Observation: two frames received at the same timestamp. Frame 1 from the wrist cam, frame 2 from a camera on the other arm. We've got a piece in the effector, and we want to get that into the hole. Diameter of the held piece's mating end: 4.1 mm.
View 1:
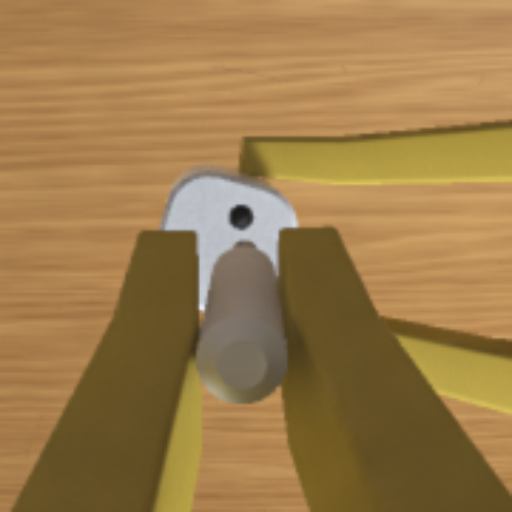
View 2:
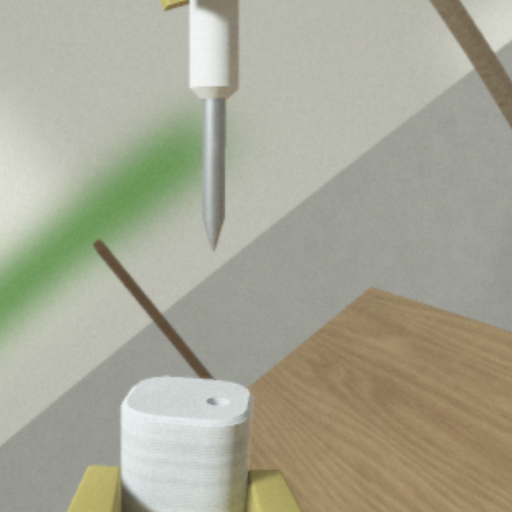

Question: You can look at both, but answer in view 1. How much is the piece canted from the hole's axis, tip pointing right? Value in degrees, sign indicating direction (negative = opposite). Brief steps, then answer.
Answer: Tip at [244, 247]
50 mm back along its center line: [243, 306]
If it were straight, that would be at [262, 295]
The difference has a component of 18.8 px left
At about 8.55 px/mm, that's 18.8 / 8.55 = 2.2 mm
Its rear end leans asin(2.2 / 50) = 3° that way, so its tip points right
=> 3

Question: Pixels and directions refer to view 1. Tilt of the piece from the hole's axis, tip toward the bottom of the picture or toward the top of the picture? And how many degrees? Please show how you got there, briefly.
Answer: Tip at [244, 247]
50 mm back along its center line: [243, 306]
If it were straight, that would be at [262, 295]
The difference has a component of 10.6 px toward the bottom of the picture
At about 8.41 px/mm, that's 10.6 / 8.41 = 1.3 mm
Its rear end leans asin(1.3 / 50) = 1° that way, so its tip points toward the top of the picture
=> 1° up

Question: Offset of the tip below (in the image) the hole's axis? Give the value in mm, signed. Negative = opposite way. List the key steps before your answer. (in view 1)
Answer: Tip at [244, 247], hole at [241, 217]
Gap along the axis ≈ 29.2 mm
Pushed straight in, it lands at [238, 229]
Its miss has a component of 12.0 px toward the bottom of the picture
Scale that way ≈ 5.55 px/mm
Offset = 12.0 / 5.55 = 2.2 mm
=> 2.2
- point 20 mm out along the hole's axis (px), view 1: [245, 228]
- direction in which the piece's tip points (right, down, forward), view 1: [0.02, 0.01, 1.00]
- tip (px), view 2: [213, 250]
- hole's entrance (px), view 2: [218, 401]
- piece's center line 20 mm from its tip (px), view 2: [214, 141]
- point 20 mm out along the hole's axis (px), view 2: [223, 300]
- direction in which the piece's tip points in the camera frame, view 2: [0.00, 0.96, 0.27]
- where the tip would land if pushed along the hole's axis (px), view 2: [206, 400]

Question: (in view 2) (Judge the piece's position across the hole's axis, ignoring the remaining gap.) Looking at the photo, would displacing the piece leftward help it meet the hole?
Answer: No

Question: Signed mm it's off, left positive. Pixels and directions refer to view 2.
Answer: 2.2 mm
